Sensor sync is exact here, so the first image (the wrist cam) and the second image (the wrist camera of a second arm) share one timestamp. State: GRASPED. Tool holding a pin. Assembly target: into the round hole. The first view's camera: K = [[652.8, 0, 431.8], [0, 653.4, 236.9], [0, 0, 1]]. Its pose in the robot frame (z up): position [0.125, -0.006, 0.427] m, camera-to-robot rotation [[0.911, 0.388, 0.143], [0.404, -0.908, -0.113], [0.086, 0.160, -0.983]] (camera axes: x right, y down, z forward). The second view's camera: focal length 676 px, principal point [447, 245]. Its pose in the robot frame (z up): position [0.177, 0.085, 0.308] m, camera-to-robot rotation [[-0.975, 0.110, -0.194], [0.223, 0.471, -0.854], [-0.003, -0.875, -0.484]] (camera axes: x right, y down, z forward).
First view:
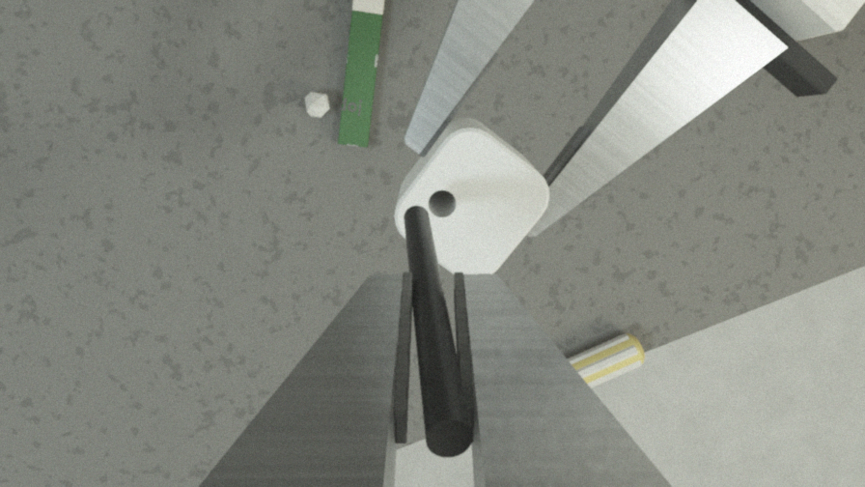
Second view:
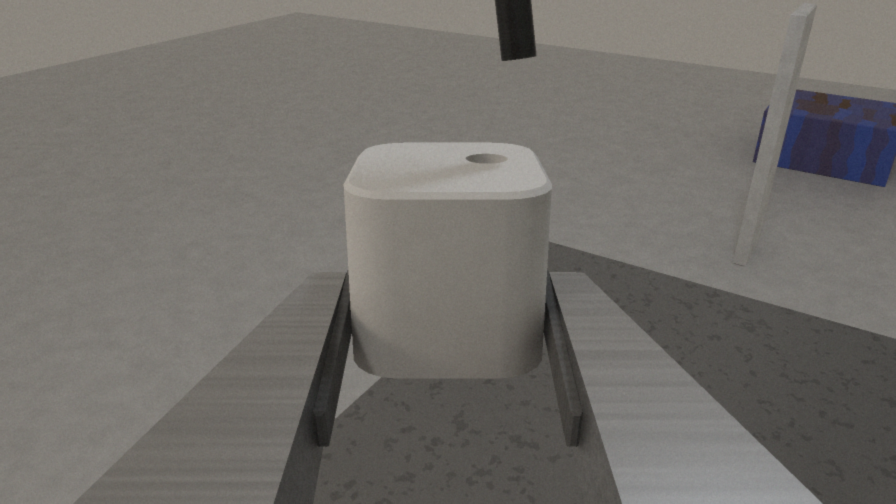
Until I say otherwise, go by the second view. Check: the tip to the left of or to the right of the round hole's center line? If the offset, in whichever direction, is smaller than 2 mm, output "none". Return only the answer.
Right
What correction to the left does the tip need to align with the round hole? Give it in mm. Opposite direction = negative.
4.8
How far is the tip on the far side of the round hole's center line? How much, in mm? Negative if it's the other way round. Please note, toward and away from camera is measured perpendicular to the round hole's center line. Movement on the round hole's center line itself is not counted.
3.7
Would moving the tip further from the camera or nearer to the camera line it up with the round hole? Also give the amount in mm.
3.7 mm nearer
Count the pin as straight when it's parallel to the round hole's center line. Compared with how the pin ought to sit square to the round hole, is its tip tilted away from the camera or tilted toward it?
Toward it
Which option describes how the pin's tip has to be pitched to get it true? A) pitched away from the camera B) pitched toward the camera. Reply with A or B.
A
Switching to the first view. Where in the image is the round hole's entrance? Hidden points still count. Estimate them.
[442, 203]
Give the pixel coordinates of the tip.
[416, 217]
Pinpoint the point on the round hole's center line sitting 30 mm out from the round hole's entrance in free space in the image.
[444, 236]
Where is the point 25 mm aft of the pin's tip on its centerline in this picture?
[423, 265]
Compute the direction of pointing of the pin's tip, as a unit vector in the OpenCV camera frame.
[-0.08, -0.39, 0.92]
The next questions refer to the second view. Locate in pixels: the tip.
[519, 58]
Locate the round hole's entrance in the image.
[486, 158]
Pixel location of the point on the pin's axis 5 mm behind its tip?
[515, 26]
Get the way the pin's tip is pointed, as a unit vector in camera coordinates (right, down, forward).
[0.14, 0.94, 0.30]
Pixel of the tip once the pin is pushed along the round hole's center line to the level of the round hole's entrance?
[515, 153]
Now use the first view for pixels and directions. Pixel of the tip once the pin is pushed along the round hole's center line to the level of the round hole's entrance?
[417, 202]
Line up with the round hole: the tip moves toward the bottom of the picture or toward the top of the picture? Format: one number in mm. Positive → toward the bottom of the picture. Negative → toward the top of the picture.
0.4
